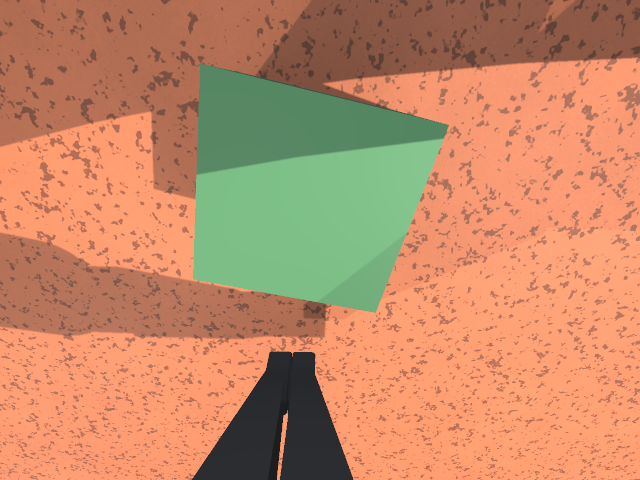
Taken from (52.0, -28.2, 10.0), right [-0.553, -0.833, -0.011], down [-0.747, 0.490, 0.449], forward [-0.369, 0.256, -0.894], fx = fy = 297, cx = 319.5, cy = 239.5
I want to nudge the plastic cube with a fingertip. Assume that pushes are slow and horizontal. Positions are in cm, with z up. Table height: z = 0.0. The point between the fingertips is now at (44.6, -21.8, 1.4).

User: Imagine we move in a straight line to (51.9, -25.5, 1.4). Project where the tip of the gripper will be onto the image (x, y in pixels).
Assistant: (244, 152)

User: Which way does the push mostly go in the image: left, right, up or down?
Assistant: up

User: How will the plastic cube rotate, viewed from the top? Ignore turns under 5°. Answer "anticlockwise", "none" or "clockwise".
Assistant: clockwise
